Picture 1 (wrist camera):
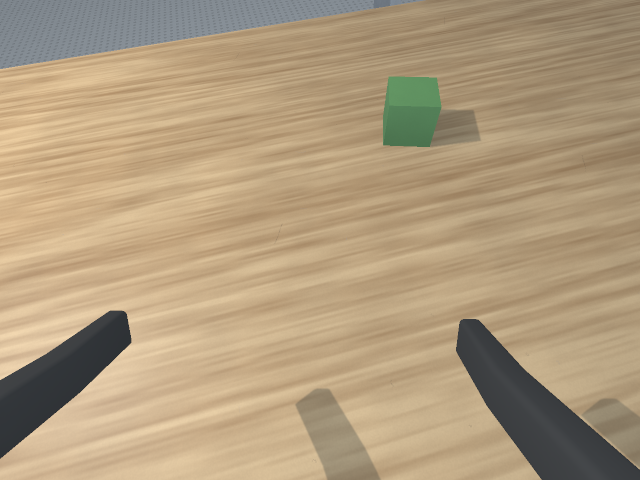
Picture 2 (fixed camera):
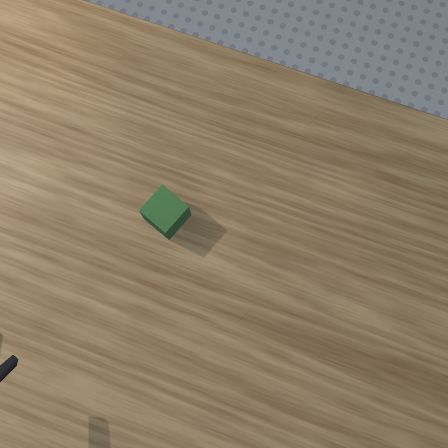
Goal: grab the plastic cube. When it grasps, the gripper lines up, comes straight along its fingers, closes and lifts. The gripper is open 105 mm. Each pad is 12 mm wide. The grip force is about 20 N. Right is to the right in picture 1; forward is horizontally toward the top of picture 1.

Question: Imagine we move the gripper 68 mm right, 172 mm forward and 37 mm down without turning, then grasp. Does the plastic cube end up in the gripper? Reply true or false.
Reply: true
